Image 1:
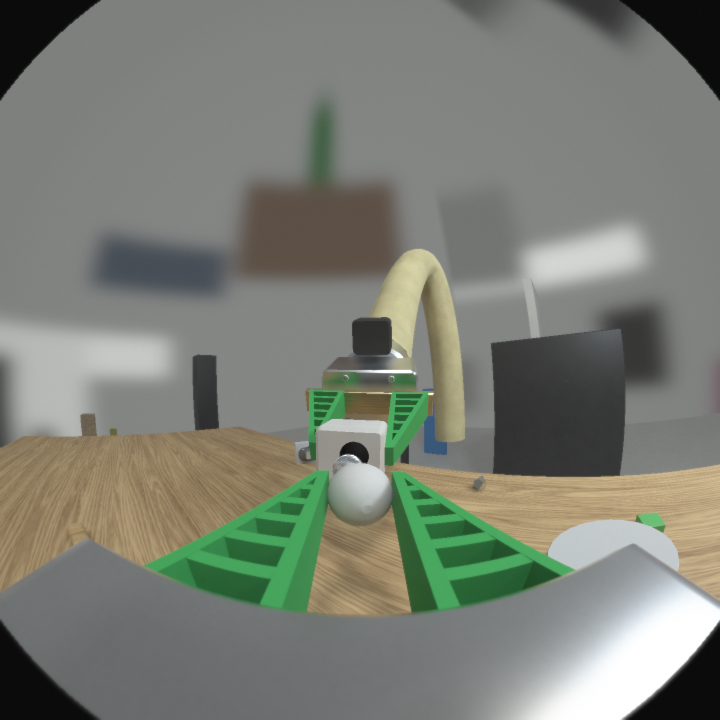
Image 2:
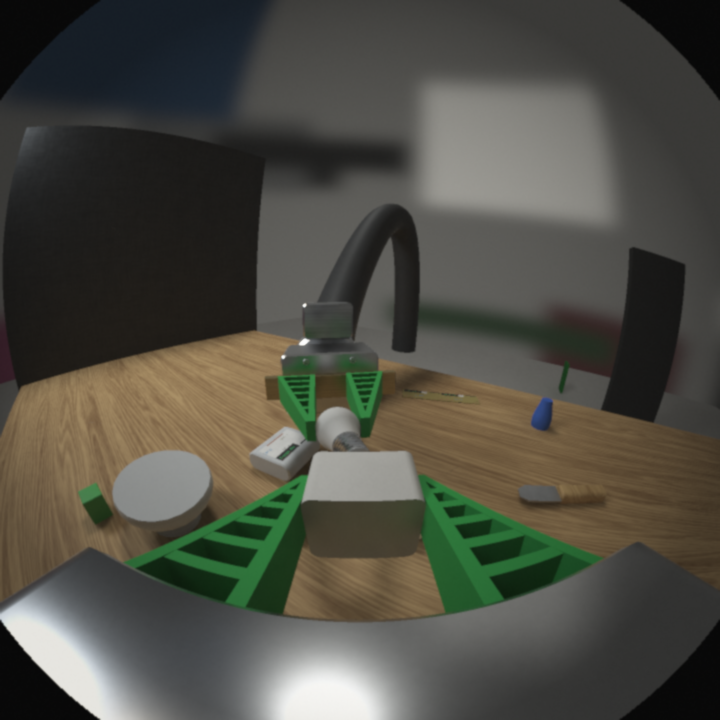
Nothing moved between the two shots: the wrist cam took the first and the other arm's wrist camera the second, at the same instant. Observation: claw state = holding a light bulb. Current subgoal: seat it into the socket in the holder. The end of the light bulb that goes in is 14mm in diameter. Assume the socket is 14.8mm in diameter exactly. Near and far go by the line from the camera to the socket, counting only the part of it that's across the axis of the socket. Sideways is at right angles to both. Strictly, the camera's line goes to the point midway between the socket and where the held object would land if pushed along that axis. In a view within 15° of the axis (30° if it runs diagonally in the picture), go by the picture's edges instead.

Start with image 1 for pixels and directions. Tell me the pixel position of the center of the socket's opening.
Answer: (354, 455)
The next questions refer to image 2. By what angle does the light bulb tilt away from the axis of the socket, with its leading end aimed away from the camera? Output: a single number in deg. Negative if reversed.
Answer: -0.9
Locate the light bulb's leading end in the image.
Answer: (356, 461)
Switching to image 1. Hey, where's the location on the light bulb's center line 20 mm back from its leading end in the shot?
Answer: (355, 485)
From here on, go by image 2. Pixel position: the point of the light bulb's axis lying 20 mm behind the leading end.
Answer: (343, 438)
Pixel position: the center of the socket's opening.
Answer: (355, 479)
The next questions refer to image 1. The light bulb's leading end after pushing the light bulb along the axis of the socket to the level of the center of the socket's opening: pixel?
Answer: (353, 459)
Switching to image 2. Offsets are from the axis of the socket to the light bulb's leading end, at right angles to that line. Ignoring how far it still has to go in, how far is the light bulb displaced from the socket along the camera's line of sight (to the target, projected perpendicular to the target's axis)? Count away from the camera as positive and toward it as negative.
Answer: +1.8 mm
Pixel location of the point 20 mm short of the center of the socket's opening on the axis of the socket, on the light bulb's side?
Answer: (356, 449)
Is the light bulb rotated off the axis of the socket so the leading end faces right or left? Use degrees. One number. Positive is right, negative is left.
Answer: 20.1
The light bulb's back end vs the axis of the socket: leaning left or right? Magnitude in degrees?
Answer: 20.1° left
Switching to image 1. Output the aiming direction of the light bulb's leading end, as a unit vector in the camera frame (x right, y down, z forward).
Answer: [-0.19, 0.05, 0.98]
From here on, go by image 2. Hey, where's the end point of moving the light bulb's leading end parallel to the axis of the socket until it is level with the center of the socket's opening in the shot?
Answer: (356, 482)
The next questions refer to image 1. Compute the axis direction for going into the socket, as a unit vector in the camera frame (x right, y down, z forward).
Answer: [0.16, 0.06, 0.99]
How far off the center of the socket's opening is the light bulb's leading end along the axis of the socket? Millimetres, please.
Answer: 13.9 mm
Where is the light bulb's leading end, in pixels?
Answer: (347, 468)
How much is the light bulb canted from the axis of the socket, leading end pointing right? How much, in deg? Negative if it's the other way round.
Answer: -17.6
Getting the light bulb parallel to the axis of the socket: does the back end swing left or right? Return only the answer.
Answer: left
